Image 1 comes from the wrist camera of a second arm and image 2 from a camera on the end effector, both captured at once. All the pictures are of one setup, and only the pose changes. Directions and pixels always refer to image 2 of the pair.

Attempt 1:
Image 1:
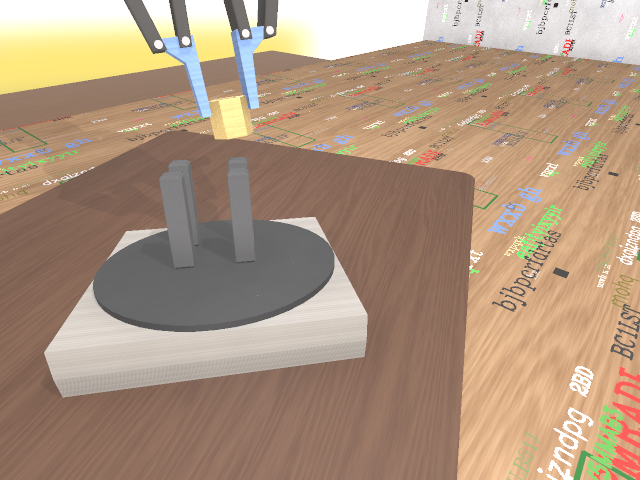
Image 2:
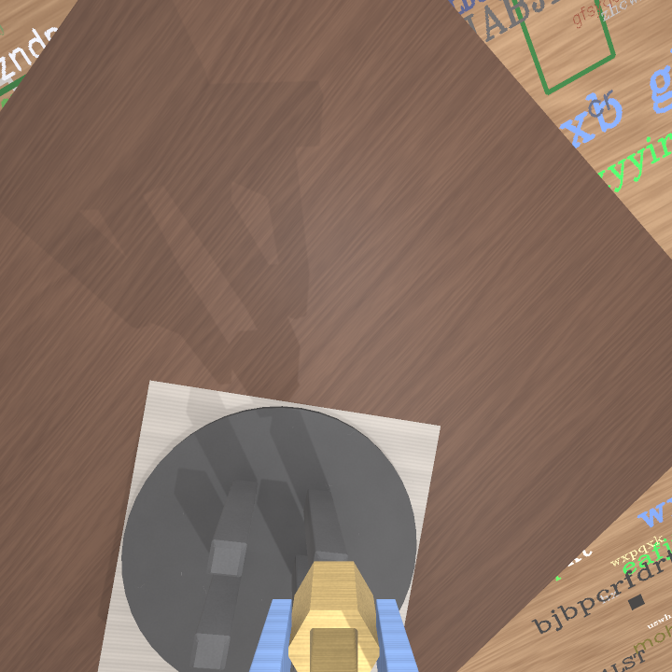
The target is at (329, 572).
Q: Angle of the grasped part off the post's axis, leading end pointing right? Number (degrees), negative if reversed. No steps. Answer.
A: 6.5
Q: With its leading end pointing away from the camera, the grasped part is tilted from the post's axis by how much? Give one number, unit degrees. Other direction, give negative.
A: 2.6
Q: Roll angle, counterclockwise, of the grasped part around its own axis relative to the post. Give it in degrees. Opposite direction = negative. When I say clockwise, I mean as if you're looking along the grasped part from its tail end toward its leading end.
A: 10.2
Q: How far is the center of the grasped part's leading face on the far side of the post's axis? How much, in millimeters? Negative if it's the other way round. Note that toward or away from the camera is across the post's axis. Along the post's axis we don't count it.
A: -1.7

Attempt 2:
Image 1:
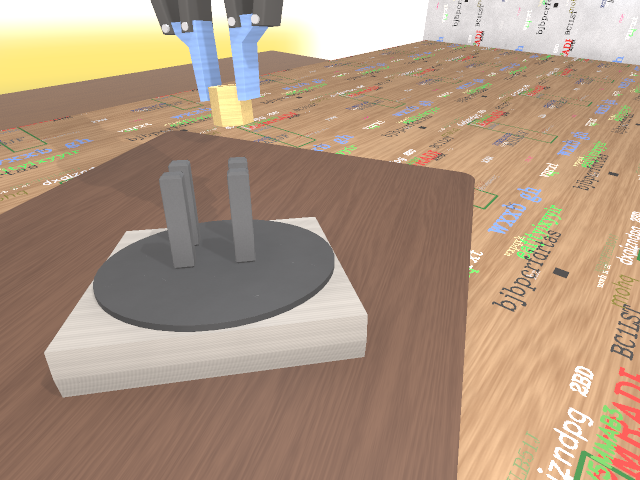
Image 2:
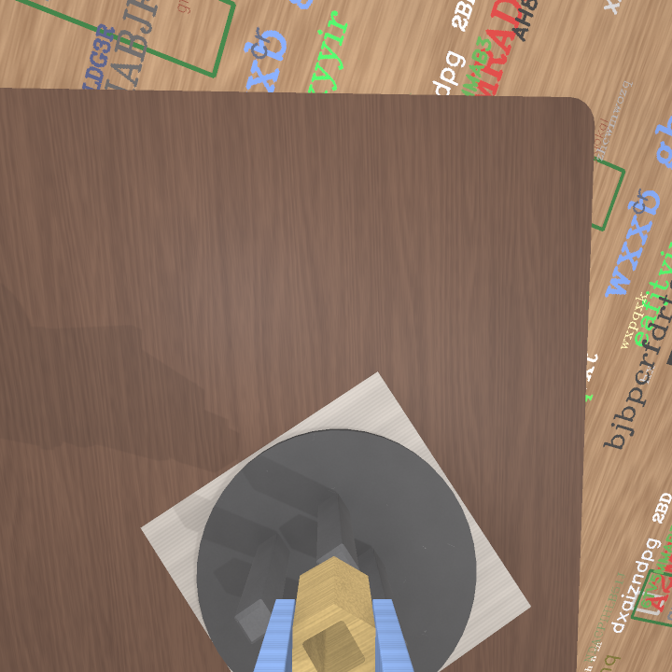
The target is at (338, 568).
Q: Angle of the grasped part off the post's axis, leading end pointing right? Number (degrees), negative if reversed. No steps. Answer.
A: 1.7
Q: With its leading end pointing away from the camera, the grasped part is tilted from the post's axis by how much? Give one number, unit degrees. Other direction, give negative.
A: -2.4
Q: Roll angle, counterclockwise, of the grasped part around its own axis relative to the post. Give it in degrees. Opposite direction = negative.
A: -3.3
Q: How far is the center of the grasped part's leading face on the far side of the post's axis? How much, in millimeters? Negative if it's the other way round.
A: -3.4

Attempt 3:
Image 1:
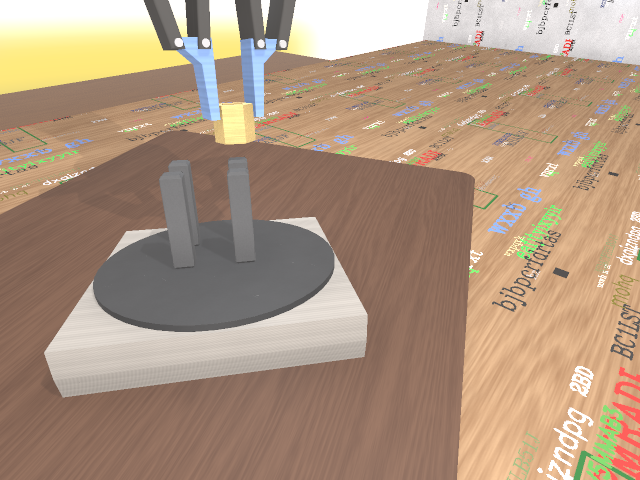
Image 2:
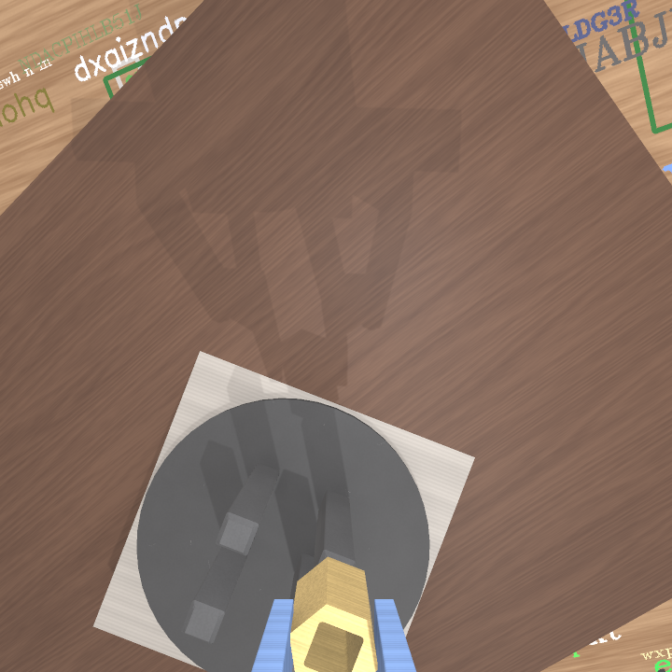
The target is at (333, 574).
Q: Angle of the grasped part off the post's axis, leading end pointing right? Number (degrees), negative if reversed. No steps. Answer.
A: 0.0
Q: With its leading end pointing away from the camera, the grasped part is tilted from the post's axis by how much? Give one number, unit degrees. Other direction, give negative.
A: 0.2
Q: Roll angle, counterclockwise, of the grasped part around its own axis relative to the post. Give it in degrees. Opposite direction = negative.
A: 0.0
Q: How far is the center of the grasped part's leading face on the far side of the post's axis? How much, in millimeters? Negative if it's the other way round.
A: 0.1

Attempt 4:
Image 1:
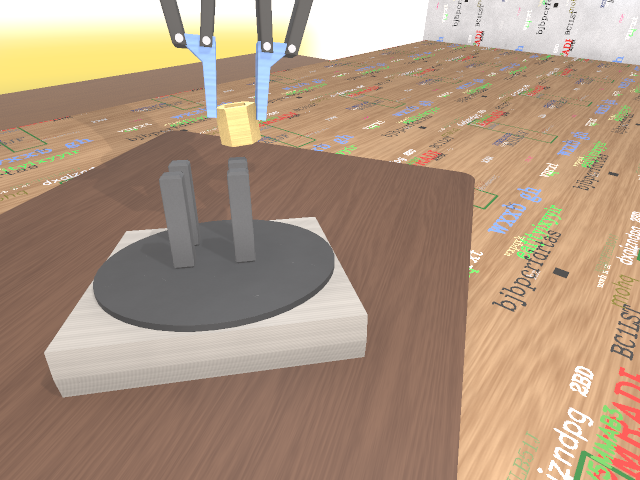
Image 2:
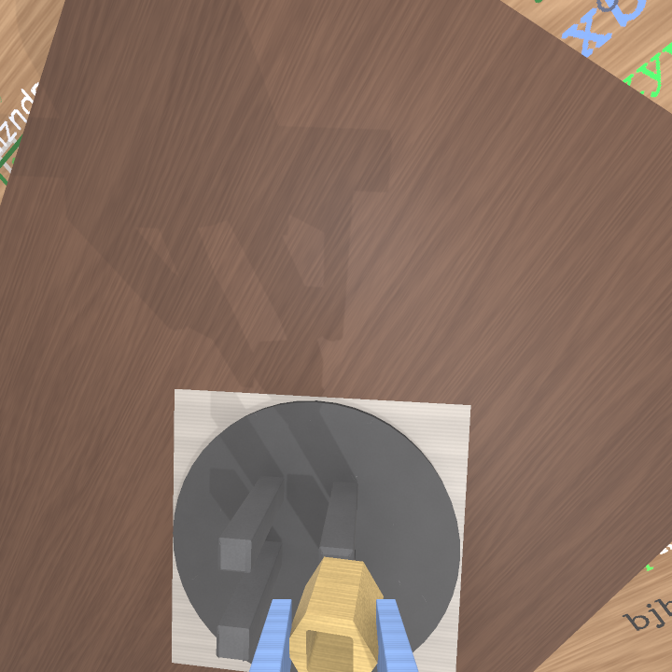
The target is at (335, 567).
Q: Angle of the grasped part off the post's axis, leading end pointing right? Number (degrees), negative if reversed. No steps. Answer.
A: 5.4
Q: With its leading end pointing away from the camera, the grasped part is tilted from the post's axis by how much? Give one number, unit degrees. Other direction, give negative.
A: -4.2
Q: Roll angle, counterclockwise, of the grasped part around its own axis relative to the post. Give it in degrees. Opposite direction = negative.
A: 2.2

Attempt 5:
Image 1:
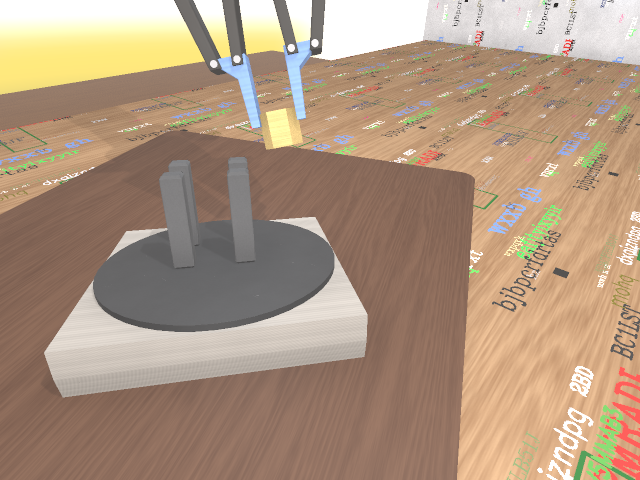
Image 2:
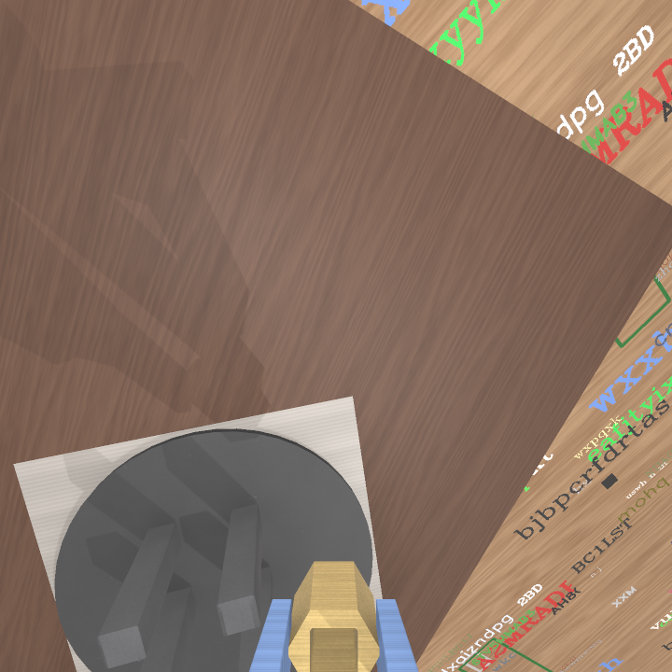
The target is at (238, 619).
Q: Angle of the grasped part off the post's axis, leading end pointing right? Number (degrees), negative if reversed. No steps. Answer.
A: 9.3
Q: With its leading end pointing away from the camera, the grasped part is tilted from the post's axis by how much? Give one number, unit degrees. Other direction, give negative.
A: 8.4
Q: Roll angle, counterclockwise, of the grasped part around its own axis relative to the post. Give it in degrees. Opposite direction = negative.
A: -9.3
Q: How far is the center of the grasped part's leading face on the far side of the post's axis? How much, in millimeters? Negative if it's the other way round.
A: -8.7

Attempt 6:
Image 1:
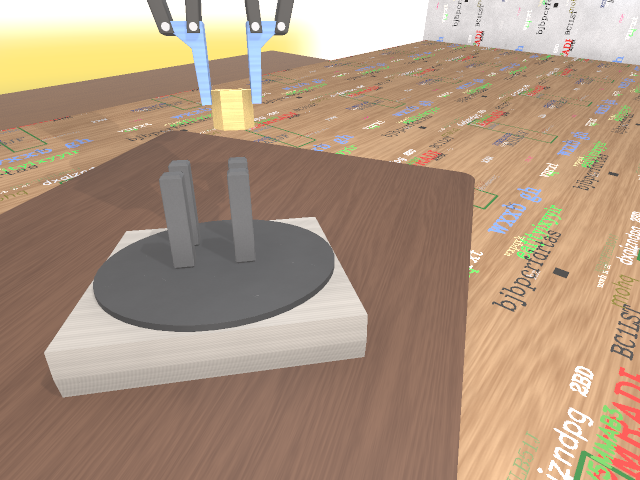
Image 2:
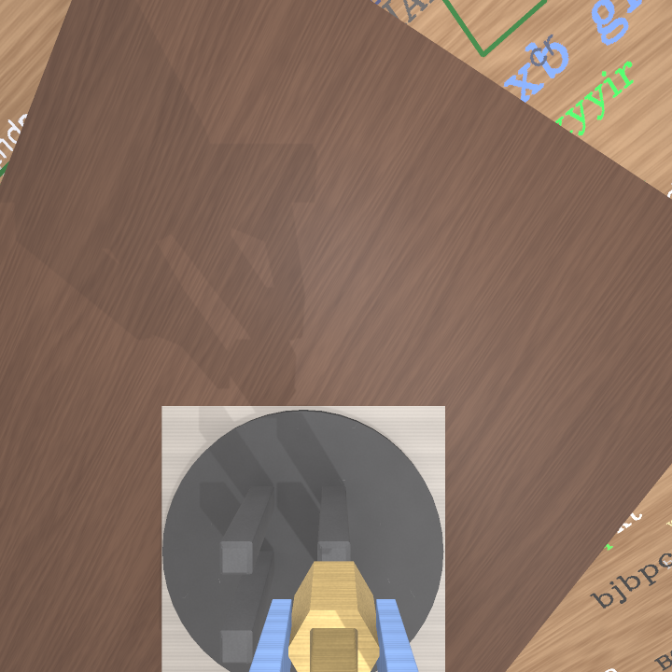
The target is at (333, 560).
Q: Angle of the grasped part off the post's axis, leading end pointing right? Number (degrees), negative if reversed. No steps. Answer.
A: 0.0
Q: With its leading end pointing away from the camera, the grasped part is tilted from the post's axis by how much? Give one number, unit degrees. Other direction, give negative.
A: 0.0
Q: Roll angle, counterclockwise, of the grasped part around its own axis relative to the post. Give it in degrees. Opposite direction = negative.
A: 0.0
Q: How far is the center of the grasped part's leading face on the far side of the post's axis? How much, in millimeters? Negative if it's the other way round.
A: 0.0
